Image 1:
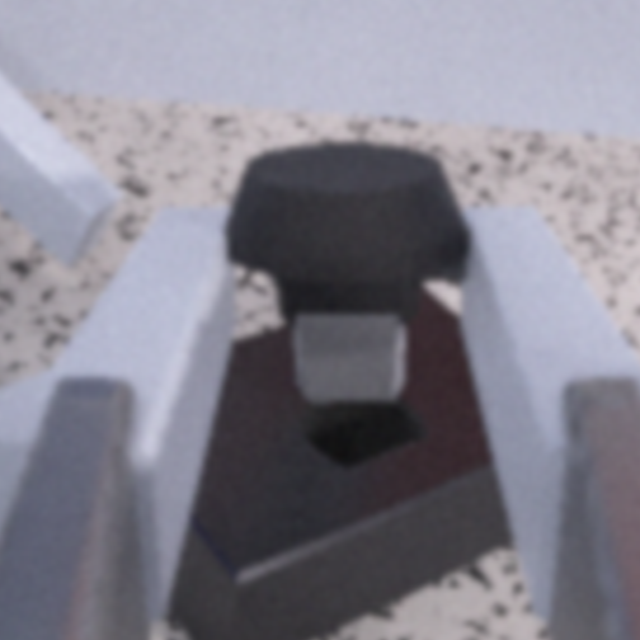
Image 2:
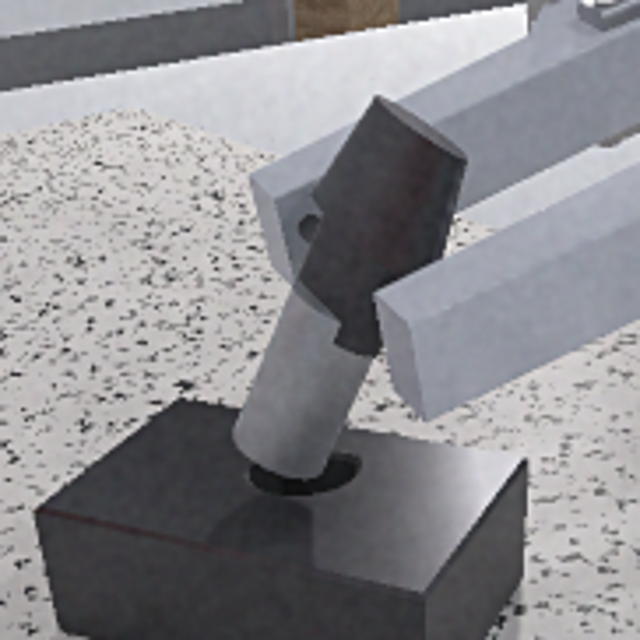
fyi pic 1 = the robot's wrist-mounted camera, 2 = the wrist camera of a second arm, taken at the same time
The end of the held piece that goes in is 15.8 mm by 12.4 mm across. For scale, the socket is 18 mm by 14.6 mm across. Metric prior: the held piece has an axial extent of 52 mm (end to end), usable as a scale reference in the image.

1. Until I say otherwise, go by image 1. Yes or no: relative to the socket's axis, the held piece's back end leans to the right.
no
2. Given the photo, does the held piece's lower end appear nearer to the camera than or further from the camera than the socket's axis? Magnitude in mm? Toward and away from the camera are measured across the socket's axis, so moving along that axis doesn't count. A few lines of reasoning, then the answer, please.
Image 1: leading end at (350, 375), socket at (364, 427)
Image 2: leading end at (278, 452), socket at (302, 466)
Let g be the gap along the axis, d the offset away from image 1's camera, and s the offset to the right in image 1
s ≈ -3.7 mm
In image 1 it looks 7.2 mm out along the axis: 0.75 g + 0.66 d + 0.01 s = 7.2
In image 2 it looks -3.7 mm across the axis (right is positive): -0.96 d - 0.28 s = -3.7
Solving: g = 5.3 mm, d = 4.9 mm
Final answer: further, 4.9 mm
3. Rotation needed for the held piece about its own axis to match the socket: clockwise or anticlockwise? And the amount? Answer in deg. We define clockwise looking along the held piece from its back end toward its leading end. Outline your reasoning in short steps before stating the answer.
Across its leading end, its midline runs from (301, 376) to (399, 375)
Matched to the socket, that would run from (309, 401) to (389, 351)
So it's rolled about 35° clockwise
Final answer: anticlockwise, 35°
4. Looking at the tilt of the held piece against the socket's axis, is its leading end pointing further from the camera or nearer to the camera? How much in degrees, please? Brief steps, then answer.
If it were straight, the held piece would be seen about 51° from end-on
It's seen about 27° from end-on
Its back end leans 51 - 27 = 24° nearer to the camera, so its leading end points further from the camera
Final answer: further, 24°
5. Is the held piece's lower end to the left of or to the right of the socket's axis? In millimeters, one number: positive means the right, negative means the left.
-3.7
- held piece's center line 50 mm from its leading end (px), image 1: (343, 178)
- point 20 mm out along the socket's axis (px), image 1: (387, 323)
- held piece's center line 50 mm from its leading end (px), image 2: (413, 142)
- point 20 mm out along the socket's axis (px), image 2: (294, 350)
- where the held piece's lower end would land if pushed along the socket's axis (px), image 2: (280, 482)
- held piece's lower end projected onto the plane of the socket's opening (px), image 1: (344, 401)
